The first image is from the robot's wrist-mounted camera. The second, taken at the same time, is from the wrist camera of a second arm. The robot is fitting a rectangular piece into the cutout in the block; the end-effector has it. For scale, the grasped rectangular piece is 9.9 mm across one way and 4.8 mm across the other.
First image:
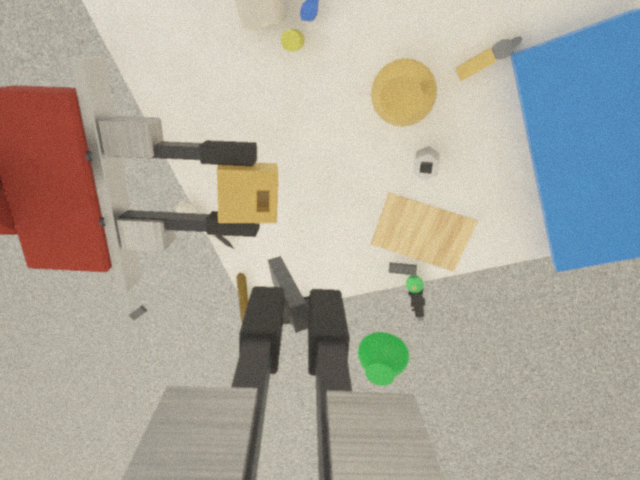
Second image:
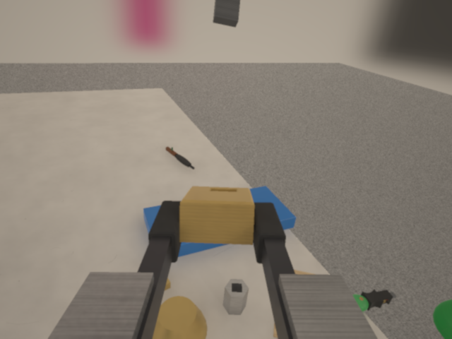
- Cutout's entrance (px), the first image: x=263, y=201
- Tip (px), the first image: x=276, y=269
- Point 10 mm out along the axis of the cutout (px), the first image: x=263, y=209
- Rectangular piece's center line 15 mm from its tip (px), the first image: x=289, y=294
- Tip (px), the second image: x=225, y=21
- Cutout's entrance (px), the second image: x=223, y=189
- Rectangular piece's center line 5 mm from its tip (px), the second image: x=226, y=10
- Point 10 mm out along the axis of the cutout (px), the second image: x=224, y=167
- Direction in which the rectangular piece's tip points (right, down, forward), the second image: [-0.09, 0.99, -0.08]
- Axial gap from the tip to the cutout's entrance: 70 mm
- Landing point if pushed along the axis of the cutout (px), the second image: x=220, y=188
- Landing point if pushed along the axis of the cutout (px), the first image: x=268, y=199

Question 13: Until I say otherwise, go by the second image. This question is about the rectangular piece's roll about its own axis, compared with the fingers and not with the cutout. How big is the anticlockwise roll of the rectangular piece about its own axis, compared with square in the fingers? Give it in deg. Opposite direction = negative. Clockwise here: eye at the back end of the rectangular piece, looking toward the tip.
11

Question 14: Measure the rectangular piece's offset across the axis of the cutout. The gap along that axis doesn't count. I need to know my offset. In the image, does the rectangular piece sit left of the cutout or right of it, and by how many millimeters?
Left of it, 1 mm

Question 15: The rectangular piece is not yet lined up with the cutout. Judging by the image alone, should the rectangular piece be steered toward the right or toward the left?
Toward the right

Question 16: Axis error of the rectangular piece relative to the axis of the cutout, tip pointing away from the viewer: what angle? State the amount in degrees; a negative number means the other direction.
-12

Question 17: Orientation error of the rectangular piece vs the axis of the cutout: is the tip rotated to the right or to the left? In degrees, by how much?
Left, 4°

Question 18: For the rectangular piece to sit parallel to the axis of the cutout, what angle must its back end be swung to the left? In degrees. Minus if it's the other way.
4

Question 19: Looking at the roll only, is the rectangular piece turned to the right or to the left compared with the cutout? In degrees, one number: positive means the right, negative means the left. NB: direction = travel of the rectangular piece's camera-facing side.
13

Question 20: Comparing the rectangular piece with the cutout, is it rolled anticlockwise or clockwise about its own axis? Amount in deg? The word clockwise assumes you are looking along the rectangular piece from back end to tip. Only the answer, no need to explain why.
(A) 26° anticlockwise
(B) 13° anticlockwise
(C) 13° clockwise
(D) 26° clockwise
B

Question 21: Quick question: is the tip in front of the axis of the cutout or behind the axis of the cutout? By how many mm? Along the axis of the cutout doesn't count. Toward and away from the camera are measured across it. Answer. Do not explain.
Behind, 3 mm

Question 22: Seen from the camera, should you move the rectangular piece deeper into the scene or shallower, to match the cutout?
Shallower
